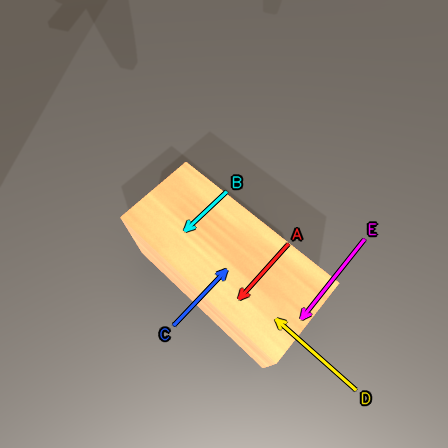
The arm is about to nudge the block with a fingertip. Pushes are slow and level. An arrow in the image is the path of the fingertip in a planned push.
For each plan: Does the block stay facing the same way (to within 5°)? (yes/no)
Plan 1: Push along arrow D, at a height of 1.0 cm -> yes
